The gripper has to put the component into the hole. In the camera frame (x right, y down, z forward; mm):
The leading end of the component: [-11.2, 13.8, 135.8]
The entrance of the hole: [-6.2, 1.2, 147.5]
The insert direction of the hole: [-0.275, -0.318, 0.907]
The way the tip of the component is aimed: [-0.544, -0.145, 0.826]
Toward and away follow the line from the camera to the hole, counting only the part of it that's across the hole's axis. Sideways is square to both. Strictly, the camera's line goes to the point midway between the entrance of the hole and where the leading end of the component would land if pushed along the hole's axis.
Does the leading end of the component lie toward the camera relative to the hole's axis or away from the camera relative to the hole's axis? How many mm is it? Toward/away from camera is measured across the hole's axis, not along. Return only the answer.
Away, 3.0 mm
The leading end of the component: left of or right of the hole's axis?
Left
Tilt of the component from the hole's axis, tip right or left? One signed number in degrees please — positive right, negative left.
-19
